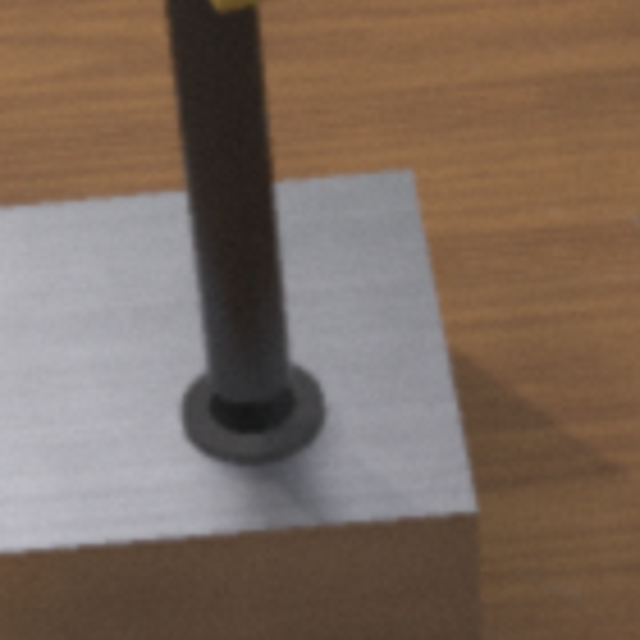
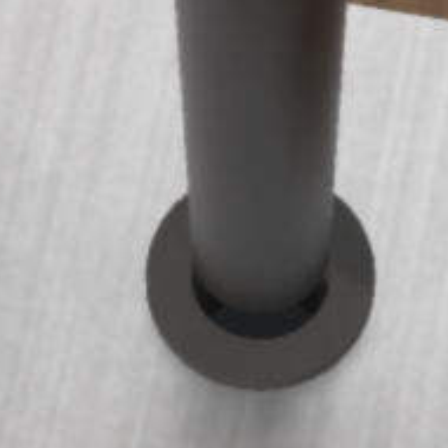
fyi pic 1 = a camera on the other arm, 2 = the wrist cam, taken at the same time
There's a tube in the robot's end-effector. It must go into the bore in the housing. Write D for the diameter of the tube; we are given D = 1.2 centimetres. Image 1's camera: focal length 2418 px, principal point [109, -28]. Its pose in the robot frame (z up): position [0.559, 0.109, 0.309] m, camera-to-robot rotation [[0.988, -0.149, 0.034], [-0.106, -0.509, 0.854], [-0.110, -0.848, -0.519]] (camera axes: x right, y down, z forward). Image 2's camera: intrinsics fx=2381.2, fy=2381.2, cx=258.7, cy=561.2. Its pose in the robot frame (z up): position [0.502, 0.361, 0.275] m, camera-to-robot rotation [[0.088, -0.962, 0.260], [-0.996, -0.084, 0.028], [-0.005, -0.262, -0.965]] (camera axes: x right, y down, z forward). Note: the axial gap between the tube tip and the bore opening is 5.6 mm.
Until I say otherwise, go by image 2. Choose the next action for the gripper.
It's lined up and straight, so slide it straight in.

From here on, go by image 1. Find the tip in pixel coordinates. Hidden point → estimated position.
[249, 374]

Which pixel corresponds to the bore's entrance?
[252, 404]

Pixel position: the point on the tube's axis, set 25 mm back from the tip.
[235, 234]

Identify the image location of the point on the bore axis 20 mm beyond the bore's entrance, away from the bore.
[240, 294]

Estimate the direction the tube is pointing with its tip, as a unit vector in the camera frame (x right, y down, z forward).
[0.11, 0.85, 0.52]

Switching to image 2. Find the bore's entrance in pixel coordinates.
[260, 273]

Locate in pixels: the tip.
[260, 248]

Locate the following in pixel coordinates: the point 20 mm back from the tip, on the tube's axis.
[260, 149]

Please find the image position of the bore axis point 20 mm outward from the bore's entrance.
[259, 180]

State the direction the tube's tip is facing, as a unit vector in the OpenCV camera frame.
[0.00, 0.26, 0.97]

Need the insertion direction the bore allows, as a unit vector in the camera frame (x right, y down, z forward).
[0.00, 0.26, 0.97]

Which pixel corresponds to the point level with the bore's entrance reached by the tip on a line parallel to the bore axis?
[260, 273]

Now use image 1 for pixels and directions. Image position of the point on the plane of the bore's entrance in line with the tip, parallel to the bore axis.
[253, 404]

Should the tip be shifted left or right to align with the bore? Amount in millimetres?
0.1 mm left
